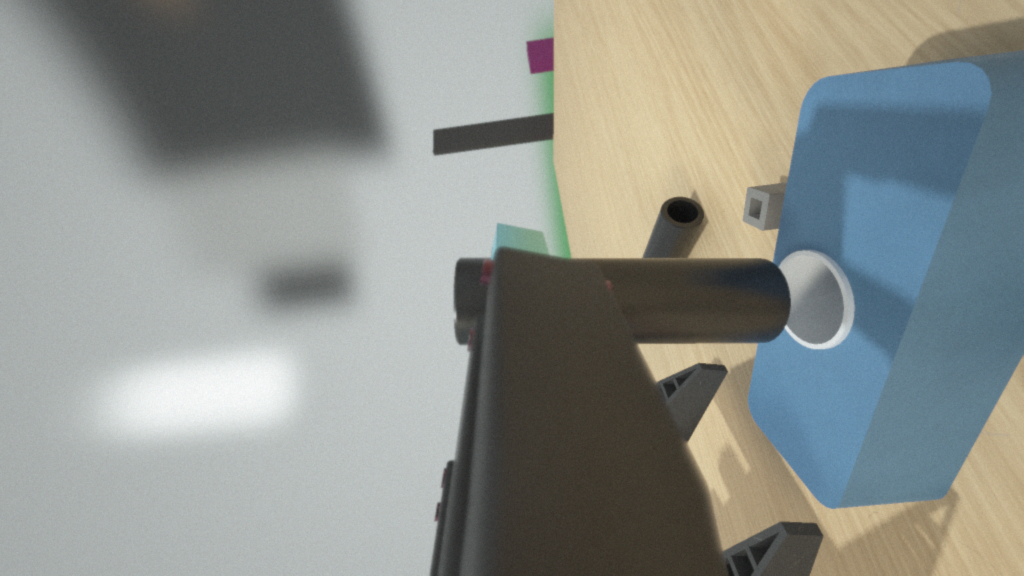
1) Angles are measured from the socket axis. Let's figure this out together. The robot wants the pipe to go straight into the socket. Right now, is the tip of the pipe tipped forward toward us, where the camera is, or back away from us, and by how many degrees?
Back away from us, 6 degrees.
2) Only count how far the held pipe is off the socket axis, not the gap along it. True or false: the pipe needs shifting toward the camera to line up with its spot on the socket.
True
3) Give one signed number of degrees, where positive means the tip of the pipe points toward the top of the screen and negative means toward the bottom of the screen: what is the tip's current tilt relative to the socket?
-6
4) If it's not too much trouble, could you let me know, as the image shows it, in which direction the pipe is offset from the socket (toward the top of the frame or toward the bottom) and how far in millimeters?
Toward the top of the frame, 2 mm
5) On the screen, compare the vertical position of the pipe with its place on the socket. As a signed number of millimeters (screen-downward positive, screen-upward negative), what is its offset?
-2 mm
